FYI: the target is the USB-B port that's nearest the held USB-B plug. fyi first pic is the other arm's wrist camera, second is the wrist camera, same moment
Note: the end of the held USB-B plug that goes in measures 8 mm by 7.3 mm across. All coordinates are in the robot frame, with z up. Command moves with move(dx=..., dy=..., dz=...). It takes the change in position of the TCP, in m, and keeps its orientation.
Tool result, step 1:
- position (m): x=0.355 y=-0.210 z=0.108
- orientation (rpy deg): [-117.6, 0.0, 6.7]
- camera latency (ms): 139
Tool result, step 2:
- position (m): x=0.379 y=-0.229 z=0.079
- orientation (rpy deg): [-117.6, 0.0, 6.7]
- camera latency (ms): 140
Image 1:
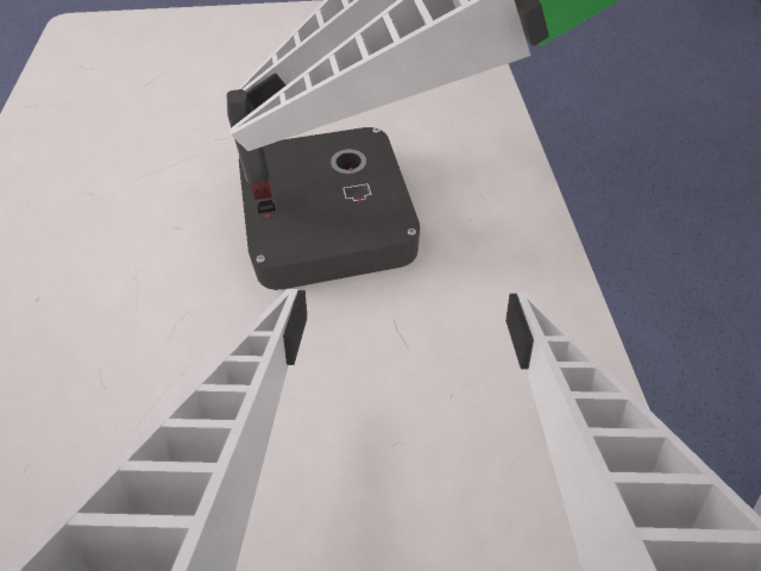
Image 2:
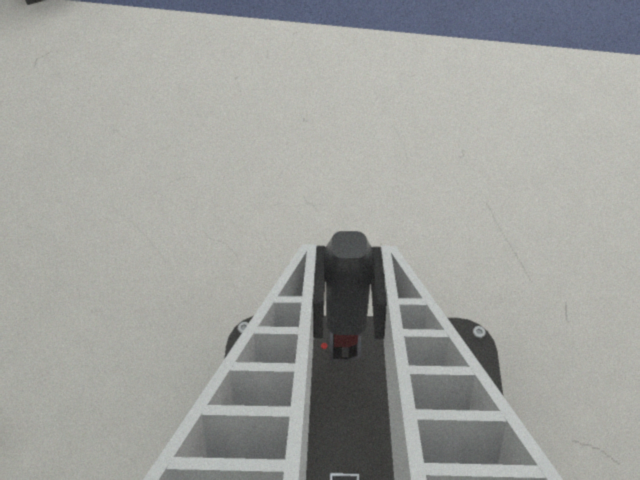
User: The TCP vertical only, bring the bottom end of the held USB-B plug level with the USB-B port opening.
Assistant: move(dx=0.000, dy=0.000, dz=-0.009)
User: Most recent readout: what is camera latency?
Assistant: 140 ms
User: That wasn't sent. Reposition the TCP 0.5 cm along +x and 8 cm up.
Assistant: move(dx=0.005, dy=0.000, dz=0.080)
